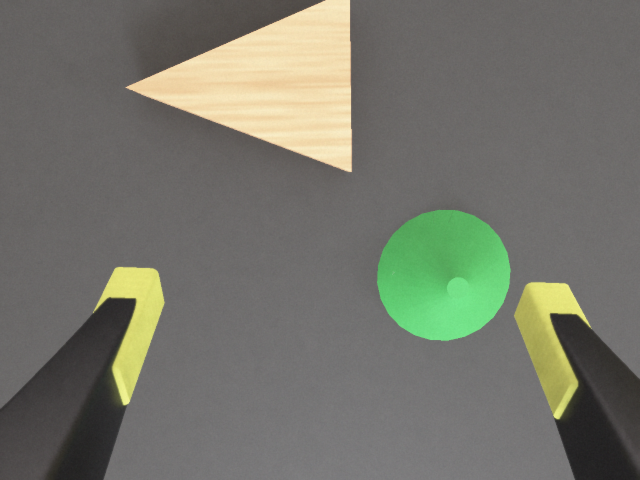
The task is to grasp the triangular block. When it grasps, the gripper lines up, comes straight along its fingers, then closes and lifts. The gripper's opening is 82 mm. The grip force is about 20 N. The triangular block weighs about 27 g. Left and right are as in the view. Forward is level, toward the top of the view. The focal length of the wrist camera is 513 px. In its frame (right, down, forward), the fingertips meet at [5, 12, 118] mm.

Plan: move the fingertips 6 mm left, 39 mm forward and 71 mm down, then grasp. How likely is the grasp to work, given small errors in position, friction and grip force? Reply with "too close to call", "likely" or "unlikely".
too close to call

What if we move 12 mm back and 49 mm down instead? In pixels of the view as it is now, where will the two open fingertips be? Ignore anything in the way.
[207, 289] and [458, 298]

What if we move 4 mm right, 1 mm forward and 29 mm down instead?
[207, 259] and [493, 270]

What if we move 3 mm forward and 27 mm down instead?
[190, 255] and [481, 266]

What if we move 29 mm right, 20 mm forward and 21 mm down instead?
[292, 196] and [601, 208]
